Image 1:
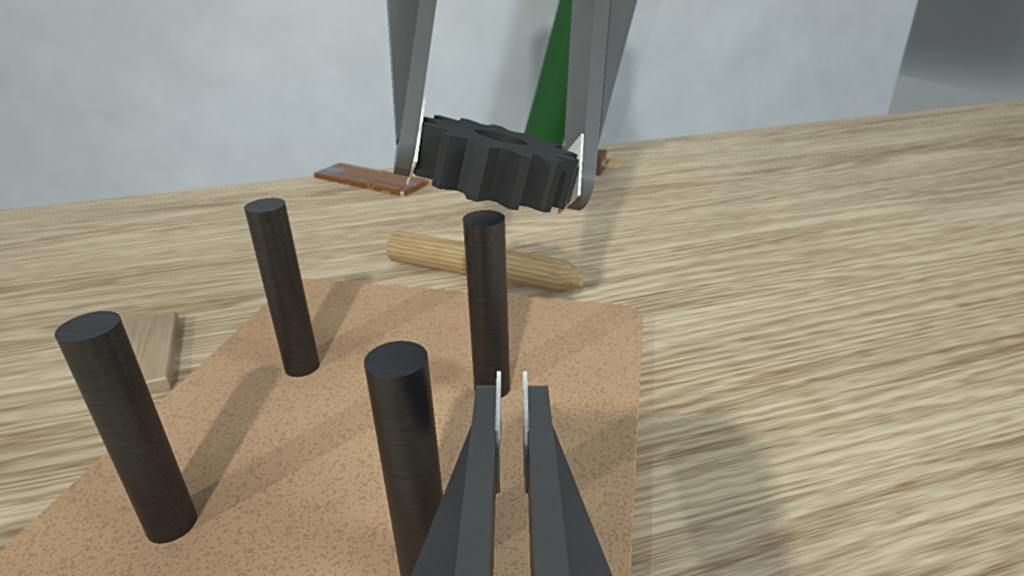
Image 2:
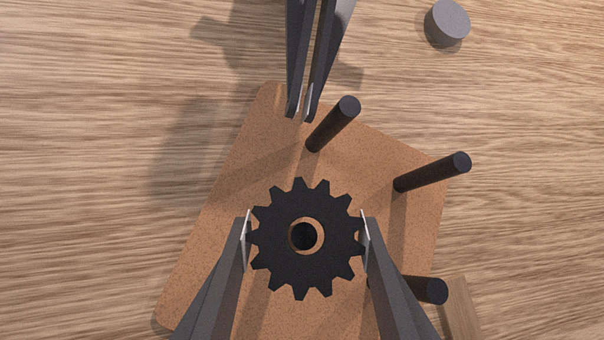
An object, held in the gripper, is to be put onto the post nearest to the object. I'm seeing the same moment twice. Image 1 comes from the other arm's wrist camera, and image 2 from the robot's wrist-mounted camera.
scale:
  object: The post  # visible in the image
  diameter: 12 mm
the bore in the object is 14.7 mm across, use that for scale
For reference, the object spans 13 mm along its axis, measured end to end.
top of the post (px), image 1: (483,218)
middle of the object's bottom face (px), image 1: (489,184)
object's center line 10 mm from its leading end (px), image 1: (498,149)
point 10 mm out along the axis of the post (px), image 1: (482,184)
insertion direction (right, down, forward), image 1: [0.02, 0.87, 0.49]
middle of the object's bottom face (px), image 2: (305,235)
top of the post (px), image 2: (304,236)
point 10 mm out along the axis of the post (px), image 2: (311,234)
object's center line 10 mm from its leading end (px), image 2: (305,236)
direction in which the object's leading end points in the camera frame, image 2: [0.00, 0.18, 0.98]
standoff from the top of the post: 9.5 mm
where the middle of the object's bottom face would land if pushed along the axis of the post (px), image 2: (299,236)
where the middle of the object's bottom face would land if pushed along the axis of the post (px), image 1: (491,216)
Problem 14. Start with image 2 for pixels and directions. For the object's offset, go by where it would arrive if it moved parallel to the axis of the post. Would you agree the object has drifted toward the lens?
Yes
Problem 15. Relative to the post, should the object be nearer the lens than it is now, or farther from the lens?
Farther
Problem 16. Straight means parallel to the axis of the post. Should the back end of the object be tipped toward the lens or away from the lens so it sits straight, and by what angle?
Away from the lens, 17°
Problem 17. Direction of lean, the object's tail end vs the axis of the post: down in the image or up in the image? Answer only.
down
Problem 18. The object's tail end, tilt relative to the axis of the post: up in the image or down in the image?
down
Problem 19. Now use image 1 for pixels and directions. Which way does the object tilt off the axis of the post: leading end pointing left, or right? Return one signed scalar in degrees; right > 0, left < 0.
-16
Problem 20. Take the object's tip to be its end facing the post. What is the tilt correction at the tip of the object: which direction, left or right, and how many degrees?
Right, 16°
